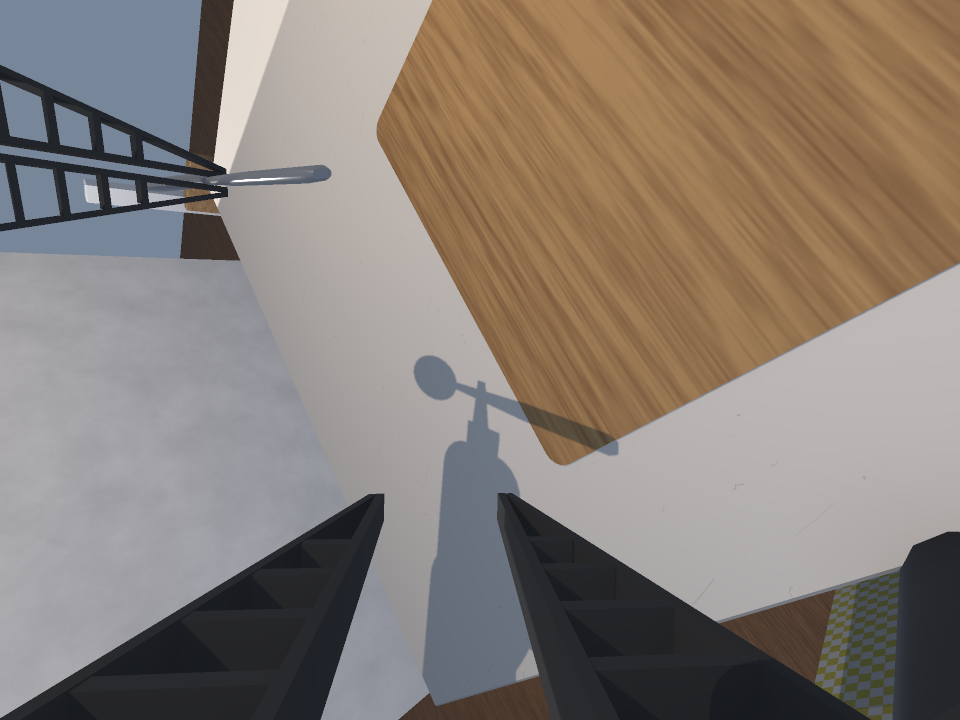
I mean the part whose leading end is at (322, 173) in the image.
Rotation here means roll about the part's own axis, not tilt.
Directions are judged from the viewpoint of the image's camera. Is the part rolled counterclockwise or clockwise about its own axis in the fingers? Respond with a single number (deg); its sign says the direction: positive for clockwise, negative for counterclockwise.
-17
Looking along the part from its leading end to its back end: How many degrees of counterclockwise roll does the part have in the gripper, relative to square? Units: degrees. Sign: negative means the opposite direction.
17
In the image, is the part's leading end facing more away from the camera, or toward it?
Toward
